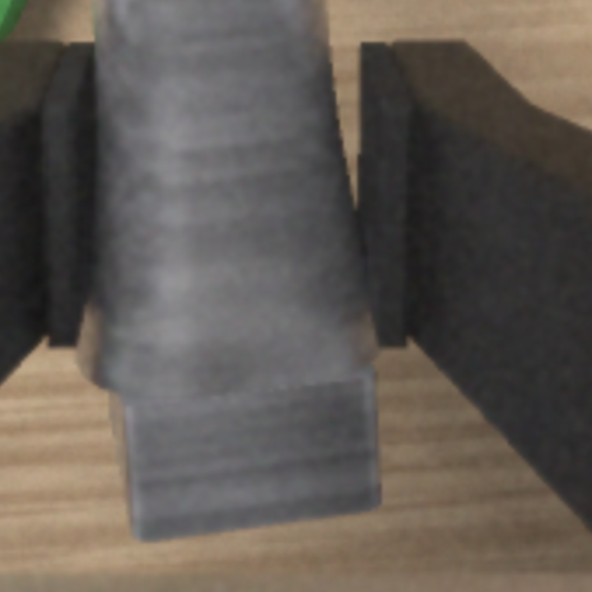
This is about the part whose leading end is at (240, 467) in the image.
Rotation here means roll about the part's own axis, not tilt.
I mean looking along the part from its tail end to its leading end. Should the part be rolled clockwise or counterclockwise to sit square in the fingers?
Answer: clockwise
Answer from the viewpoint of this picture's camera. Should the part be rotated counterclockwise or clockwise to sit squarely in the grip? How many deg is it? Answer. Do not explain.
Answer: 8.8° clockwise
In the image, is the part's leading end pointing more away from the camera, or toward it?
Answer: away
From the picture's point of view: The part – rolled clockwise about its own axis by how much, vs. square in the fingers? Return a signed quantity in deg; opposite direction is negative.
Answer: -8.8
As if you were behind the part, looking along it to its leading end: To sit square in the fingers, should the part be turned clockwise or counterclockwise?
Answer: clockwise
